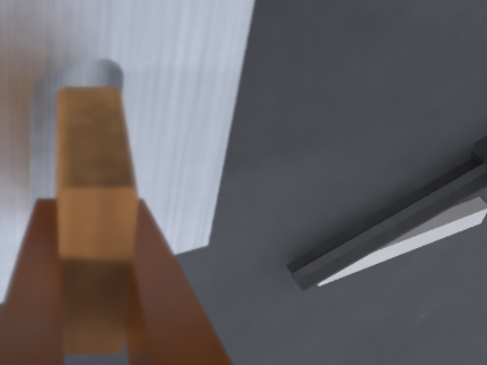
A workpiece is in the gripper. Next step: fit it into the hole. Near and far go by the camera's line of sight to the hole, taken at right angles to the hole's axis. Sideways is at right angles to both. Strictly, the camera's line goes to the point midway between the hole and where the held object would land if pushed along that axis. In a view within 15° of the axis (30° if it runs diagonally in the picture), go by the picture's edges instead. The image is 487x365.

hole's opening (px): (74, 160)
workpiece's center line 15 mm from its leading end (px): (91, 242)
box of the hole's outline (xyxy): [30, 60, 123, 246]
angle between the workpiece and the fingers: 0°
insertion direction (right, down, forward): [-0.36, -0.59, 0.72]
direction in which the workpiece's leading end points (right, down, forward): [0.00, -0.60, 0.80]
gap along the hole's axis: 4.0 mm
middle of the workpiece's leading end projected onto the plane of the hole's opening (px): (74, 154)
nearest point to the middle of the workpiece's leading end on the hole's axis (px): (85, 177)

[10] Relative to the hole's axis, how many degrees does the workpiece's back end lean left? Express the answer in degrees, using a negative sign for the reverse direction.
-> +17

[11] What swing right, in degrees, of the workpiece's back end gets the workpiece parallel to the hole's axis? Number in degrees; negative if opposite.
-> +17

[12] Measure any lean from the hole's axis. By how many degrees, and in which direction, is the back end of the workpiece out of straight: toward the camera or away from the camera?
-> 12°, toward the camera

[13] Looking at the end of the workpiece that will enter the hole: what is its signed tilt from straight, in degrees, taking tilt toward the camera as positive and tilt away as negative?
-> -12°

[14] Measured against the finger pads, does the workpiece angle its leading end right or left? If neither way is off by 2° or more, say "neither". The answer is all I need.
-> neither

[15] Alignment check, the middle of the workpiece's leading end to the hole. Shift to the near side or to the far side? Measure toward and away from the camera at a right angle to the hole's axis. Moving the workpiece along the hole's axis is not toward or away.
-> far side

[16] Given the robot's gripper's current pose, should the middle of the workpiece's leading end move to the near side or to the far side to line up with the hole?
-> far side
